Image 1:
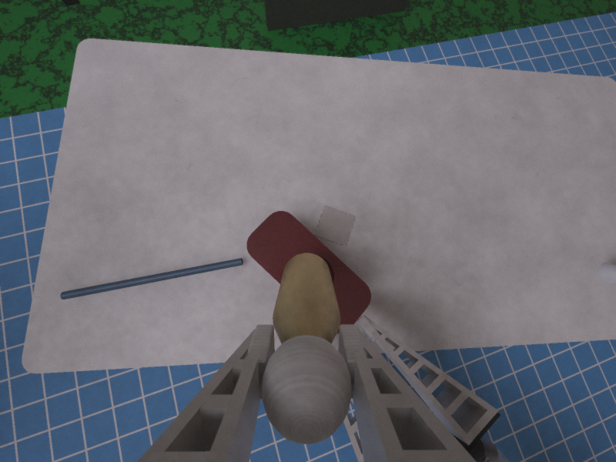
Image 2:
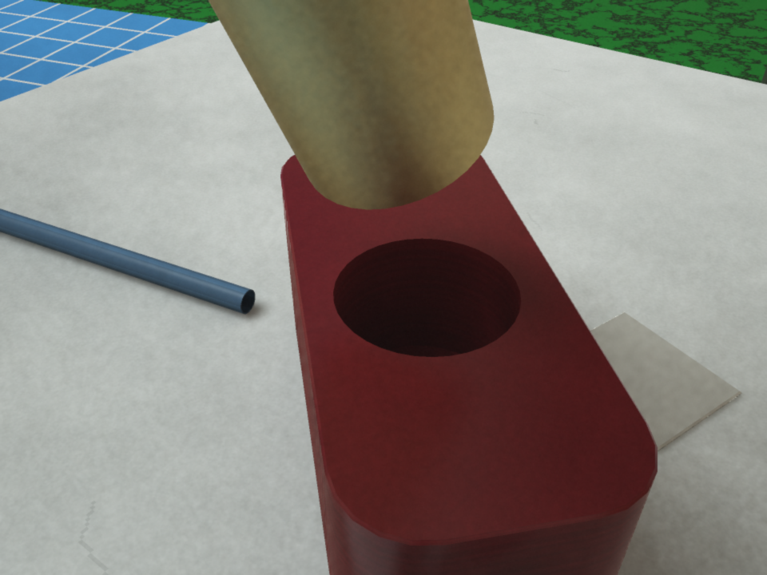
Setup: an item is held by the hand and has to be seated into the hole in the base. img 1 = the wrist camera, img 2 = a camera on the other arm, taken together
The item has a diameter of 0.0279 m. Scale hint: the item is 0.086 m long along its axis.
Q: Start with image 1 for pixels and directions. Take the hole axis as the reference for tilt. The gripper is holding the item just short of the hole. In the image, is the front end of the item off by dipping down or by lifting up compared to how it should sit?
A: up

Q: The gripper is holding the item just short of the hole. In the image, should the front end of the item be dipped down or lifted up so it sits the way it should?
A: down

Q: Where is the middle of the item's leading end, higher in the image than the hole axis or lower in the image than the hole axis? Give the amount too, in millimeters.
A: Higher, 2 mm

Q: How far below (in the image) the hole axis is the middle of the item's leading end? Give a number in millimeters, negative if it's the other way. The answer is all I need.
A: -2

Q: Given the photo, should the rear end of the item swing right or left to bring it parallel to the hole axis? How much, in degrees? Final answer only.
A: Right, 4.8 deg

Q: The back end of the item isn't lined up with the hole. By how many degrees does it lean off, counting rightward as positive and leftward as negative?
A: -4.8°
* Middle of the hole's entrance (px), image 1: [313, 276]
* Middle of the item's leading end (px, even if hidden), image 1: [306, 274]
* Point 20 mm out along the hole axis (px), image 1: [317, 277]
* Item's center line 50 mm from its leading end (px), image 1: [306, 328]
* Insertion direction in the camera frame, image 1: [-0.10, 0.17, 0.98]
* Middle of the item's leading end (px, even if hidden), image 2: [396, 135]
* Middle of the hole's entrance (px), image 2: [426, 291]
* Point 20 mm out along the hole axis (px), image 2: [432, 179]
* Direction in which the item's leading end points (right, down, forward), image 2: [0.30, 0.55, 0.78]
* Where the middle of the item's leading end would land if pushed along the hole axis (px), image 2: [395, 270]
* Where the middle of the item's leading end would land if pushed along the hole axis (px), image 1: [303, 273]

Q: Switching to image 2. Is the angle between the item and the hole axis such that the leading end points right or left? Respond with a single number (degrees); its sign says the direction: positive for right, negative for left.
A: 16.6

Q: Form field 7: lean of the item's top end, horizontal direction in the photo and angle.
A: Left, 16.6°
